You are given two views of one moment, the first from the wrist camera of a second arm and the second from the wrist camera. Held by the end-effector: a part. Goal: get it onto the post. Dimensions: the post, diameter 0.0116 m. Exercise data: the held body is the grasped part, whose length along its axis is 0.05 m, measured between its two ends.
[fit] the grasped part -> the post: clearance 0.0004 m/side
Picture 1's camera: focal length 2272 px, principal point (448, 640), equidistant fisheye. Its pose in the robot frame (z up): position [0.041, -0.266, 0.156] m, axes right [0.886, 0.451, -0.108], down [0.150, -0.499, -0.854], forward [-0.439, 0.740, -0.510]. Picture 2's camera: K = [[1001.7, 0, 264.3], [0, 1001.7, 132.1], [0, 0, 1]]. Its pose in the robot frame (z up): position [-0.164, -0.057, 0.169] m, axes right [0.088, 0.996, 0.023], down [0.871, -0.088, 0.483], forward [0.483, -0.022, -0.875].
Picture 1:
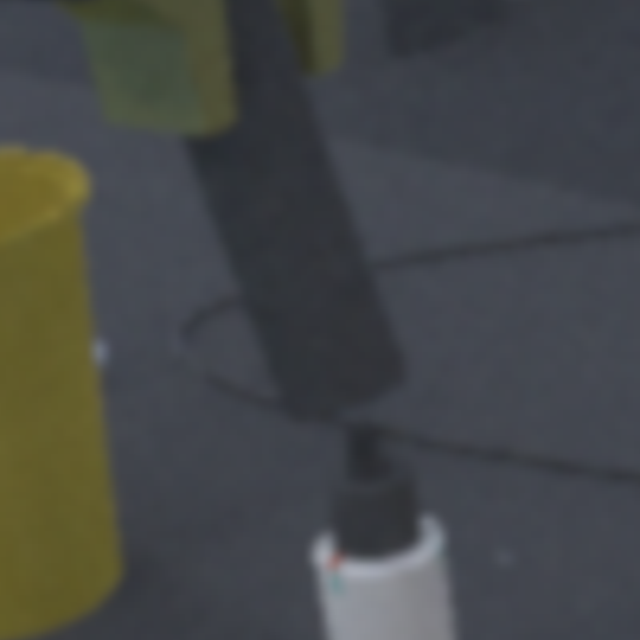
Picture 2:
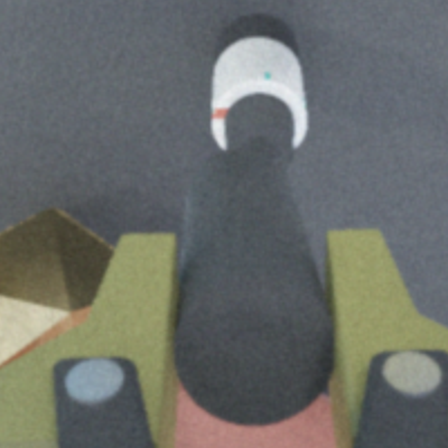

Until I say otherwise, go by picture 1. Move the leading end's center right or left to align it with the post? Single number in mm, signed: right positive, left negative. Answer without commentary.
1.1
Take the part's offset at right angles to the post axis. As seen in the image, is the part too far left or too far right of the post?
Too far left
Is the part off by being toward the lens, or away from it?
Toward the lens, 3.0 mm.
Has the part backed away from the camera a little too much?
No
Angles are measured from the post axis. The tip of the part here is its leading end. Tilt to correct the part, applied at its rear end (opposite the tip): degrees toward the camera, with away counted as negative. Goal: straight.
11.5°
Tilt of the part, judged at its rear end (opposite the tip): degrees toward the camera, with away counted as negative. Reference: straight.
-11.5°
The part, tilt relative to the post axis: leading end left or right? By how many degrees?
Right, 11.9°
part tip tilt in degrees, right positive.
11.9
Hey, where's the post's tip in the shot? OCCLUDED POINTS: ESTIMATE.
(362, 426)
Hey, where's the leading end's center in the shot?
(348, 395)
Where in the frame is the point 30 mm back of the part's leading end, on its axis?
(258, 151)
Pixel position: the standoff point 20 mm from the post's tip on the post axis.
(340, 268)
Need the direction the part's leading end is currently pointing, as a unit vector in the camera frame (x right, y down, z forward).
[0.33, 0.89, 0.33]
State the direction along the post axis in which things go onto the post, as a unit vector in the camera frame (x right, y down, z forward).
[0.11, 0.85, 0.51]
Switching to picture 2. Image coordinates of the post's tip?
(261, 173)
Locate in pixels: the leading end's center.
(240, 199)
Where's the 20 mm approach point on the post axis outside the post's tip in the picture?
(264, 254)
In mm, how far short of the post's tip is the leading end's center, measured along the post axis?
5.6 mm
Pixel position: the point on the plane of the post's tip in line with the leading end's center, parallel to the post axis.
(240, 179)
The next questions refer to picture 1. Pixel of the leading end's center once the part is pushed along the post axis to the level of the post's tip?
(354, 438)
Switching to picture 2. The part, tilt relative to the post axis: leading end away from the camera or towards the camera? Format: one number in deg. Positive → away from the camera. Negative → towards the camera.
16.3
